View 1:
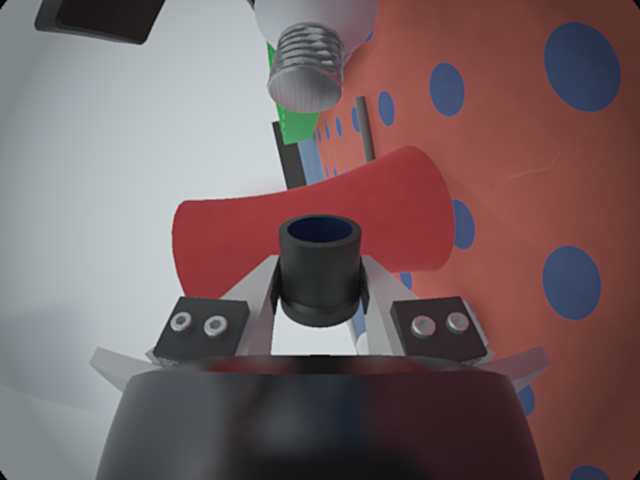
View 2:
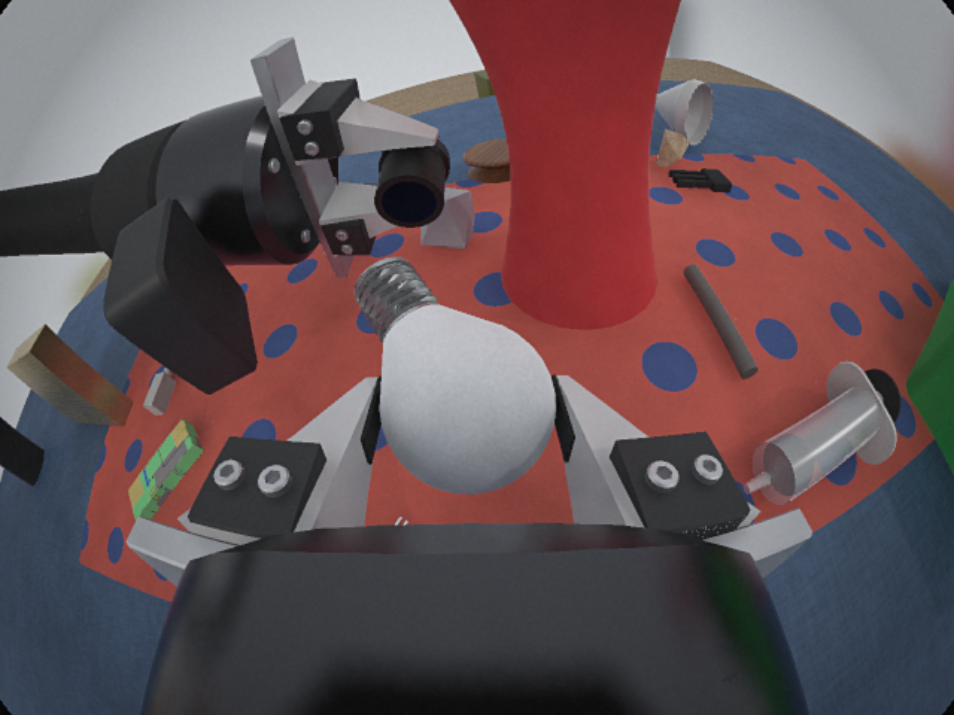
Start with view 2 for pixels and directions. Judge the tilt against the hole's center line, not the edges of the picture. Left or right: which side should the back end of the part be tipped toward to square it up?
Left

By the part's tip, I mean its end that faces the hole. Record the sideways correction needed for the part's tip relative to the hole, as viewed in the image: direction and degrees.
Right, 32°

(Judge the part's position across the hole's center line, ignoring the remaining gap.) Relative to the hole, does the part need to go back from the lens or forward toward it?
Back from the lens, 2 mm.

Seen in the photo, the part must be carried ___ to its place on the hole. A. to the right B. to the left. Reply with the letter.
A

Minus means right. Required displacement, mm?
-4 mm
